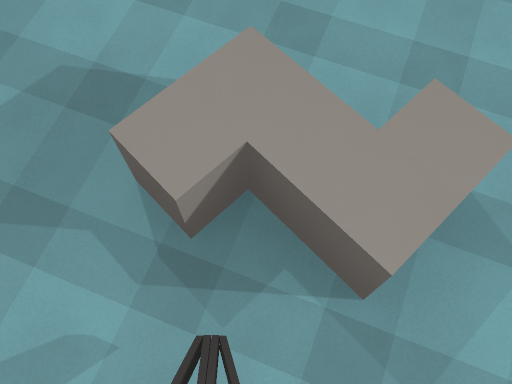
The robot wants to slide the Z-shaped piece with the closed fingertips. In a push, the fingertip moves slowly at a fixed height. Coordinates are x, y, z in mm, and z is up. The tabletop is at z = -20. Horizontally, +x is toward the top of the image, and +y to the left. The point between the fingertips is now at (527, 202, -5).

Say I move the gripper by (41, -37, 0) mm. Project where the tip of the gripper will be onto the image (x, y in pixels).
(355, 183)

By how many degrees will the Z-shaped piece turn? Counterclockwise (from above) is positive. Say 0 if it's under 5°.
24

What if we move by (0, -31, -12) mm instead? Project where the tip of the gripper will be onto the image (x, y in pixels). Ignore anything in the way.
(335, 347)
